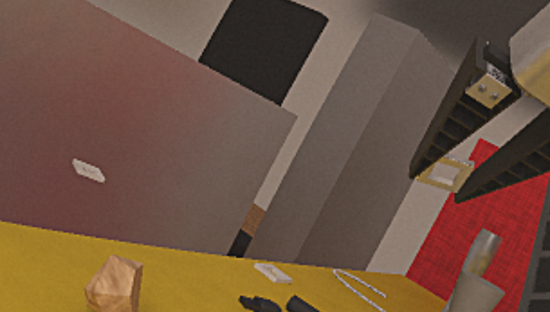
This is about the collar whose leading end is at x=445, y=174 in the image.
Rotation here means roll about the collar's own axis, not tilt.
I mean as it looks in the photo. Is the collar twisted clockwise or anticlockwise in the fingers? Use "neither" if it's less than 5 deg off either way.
Anticlockwise
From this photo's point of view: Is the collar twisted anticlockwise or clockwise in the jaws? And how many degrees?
Anticlockwise, 15.2 deg
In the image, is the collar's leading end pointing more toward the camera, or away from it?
Toward
